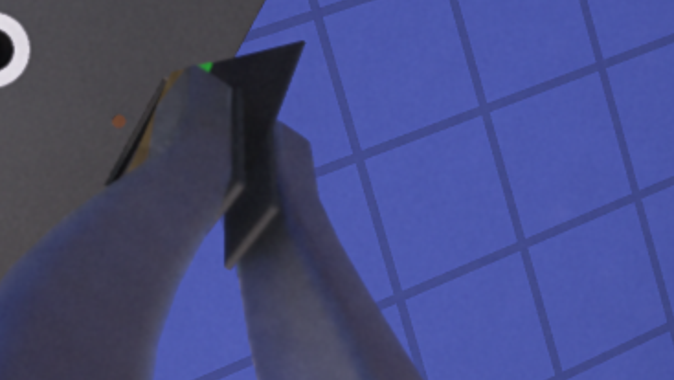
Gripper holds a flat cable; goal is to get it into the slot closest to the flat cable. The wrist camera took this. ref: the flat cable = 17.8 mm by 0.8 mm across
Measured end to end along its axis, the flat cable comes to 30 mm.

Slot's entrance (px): (140, 133)
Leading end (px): (149, 129)
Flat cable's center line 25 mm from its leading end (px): (256, 109)
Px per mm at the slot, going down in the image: 6.4
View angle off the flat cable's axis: 32 degrees
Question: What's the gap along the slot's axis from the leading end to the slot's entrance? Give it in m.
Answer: Unclear from nearly end-on: probably 0.019 to 0.039 m. A side view would settle it.
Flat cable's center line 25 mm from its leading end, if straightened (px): (200, 143)
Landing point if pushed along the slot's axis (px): (112, 118)
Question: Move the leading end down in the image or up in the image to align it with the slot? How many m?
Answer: Down, 0.002 m
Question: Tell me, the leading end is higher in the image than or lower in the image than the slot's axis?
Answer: Higher
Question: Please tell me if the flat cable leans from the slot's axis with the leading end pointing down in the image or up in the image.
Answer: Down
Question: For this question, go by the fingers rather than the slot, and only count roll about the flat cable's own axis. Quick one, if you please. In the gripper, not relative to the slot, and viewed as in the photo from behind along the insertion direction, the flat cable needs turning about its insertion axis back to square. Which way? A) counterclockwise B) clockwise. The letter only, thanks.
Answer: B
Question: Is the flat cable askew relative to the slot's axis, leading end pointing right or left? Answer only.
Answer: Left
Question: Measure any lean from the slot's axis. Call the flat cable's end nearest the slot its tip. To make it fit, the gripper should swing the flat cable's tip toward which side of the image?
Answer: Right
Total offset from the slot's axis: 0.005 m
